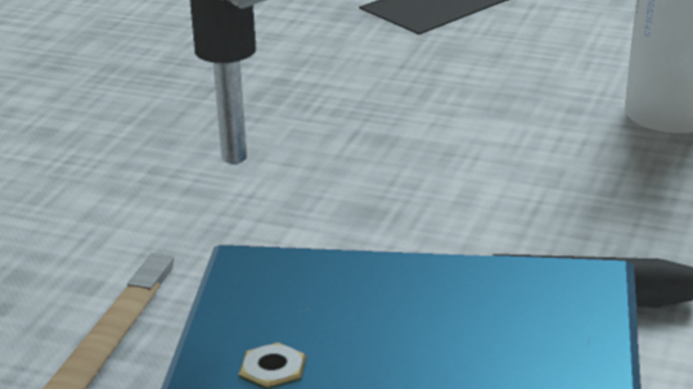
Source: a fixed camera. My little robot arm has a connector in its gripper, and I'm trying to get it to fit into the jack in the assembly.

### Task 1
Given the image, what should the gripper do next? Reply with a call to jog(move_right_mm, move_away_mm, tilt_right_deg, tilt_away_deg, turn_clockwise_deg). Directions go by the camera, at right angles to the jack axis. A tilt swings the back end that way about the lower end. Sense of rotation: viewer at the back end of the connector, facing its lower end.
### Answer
jog(3.3, -20.2, 0, 0, 0)
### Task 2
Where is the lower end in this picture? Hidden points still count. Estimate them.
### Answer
(234, 160)
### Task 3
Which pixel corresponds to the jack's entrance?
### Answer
(272, 362)
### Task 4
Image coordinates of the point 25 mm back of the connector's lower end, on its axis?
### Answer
(221, 4)
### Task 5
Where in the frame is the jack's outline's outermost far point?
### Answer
(271, 353)
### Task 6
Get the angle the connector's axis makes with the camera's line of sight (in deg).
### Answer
61.4 degrees
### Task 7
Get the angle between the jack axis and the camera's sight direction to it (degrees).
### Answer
53.6 degrees
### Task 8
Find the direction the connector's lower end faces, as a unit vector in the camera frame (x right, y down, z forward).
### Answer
[0.01, 0.83, 0.56]
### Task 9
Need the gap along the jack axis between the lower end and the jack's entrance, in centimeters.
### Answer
2.3 cm
